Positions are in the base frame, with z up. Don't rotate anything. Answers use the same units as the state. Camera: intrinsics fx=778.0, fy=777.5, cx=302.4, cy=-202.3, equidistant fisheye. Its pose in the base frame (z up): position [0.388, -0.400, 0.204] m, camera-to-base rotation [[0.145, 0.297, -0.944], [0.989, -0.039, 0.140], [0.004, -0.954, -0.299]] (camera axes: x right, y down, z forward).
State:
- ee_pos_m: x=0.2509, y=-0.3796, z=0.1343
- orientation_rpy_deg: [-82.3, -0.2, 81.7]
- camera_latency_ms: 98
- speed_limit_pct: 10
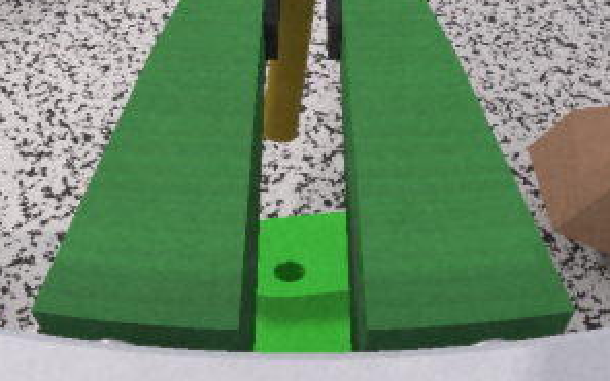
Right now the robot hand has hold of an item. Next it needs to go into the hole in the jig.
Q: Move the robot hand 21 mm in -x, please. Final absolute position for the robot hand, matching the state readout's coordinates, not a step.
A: x=0.2299, y=-0.3796, z=0.1343
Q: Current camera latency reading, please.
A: 98 ms
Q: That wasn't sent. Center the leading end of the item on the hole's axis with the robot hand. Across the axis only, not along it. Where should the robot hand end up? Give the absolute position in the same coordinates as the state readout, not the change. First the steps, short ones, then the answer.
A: Now at x=0.2509, y=-0.3796, z=0.1343
Move by x=-0.0105, y=0.0022, z=-0.0019
x: 0.2509 - 0.0105 = 0.2404
y: -0.3796 + 0.0022 = -0.3774
z: 0.1343 - 0.0019 = 0.1324
Final answer: x=0.2404, y=-0.3774, z=0.1324
